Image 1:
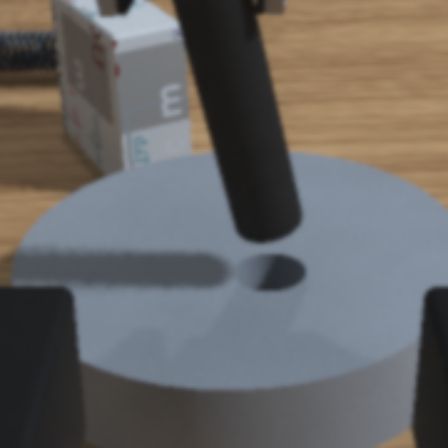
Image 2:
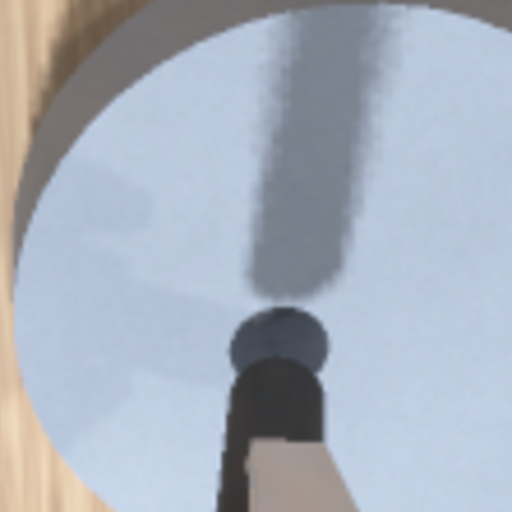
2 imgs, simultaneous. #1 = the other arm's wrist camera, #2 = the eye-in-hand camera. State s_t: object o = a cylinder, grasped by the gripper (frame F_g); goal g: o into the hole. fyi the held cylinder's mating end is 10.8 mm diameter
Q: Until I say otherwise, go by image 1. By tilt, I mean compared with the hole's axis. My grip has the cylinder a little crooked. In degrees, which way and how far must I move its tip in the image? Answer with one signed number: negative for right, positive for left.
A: 10°
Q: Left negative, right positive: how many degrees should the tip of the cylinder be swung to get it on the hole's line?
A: -10°
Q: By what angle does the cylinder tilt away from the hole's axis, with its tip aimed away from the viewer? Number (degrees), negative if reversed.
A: 9
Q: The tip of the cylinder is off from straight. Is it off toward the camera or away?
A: away
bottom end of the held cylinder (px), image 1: [268, 220]
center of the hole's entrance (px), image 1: [270, 272]
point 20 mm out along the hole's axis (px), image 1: [266, 160]
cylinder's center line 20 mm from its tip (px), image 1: [241, 114]
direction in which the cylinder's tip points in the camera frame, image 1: [0.20, 0.78, 0.59]
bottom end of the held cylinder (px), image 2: [277, 401]
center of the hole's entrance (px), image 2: [279, 349]
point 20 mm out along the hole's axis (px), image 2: [302, 454]
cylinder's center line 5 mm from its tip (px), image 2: [276, 421]
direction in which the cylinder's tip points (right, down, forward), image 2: [0.15, -0.51, 0.85]
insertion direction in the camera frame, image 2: [-0.01, -0.65, 0.76]
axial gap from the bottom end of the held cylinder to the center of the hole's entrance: 10.3 mm
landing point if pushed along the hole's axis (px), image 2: [266, 350]
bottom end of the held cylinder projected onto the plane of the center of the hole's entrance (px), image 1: [270, 277]
